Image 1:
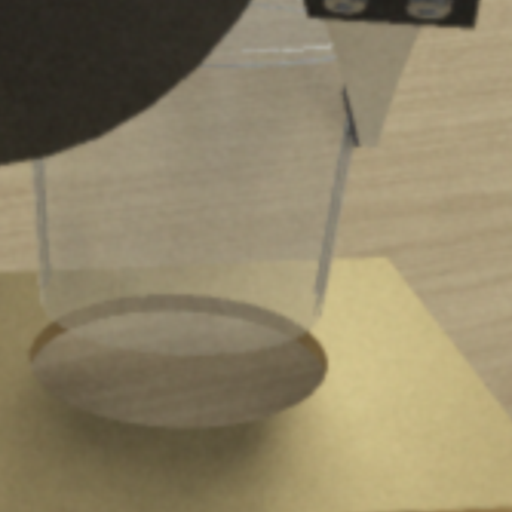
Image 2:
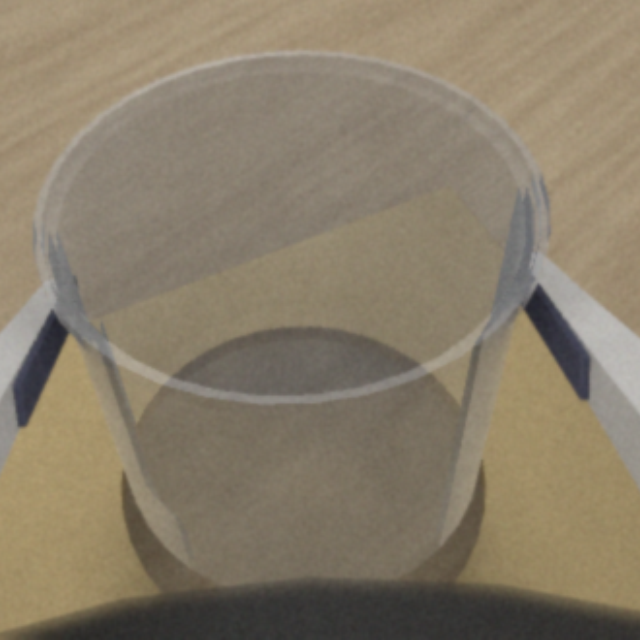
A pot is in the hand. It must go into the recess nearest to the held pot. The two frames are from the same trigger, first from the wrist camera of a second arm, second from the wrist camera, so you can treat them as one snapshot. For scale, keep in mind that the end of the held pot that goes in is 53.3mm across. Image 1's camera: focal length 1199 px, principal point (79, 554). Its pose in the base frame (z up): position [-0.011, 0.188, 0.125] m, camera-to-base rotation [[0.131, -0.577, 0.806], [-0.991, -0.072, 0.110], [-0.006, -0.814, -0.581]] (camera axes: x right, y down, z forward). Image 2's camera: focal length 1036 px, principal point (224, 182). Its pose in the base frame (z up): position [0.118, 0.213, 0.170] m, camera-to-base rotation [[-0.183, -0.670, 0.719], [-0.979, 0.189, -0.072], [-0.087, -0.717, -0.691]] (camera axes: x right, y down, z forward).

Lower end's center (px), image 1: (180, 298)
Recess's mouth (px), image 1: (177, 354)
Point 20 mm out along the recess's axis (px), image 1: (182, 256)
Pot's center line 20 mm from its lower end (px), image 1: (186, 192)
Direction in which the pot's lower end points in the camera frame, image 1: [-0.01, 0.84, 0.55]
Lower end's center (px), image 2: (300, 434)
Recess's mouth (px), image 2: (300, 469)
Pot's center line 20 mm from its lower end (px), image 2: (295, 350)
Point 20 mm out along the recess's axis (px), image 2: (295, 398)
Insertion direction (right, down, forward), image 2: [0.09, 0.72, 0.69]
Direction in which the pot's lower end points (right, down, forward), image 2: [0.08, 0.75, 0.66]
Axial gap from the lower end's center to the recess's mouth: 12.3 mm
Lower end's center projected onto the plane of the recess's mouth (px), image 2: (303, 476)
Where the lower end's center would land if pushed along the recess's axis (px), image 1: (177, 357)
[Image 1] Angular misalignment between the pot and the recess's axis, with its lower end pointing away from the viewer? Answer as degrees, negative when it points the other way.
-3
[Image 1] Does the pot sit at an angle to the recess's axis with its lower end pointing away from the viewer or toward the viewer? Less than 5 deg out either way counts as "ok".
ok
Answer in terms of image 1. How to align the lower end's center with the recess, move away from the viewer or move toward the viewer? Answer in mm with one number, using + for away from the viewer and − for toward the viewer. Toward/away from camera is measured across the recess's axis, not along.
1.3
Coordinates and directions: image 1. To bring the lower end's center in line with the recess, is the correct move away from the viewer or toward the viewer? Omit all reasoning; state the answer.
Away
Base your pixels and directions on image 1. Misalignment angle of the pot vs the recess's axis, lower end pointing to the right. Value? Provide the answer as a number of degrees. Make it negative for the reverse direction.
-1
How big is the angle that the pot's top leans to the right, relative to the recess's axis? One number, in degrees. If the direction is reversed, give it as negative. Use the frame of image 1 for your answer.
1
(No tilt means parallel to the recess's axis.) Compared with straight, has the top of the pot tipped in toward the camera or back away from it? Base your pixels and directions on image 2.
It has tipped 3 degrees back away from the camera.
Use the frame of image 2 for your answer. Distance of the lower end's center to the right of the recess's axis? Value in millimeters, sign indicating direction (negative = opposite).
0.4
